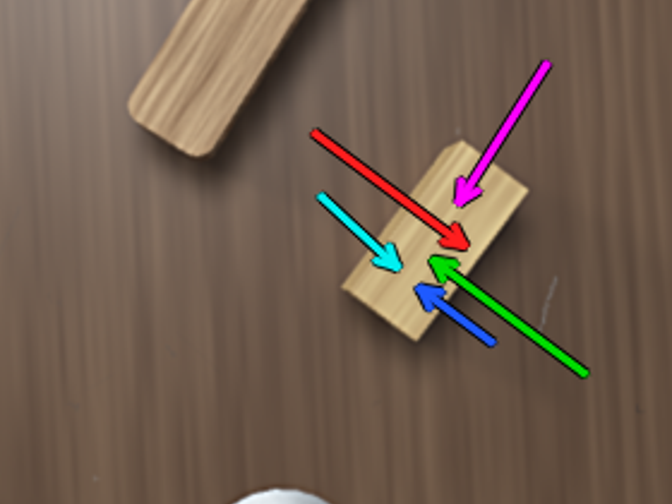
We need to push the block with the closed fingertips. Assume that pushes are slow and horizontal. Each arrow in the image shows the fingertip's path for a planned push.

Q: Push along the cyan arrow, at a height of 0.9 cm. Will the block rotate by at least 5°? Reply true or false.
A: true
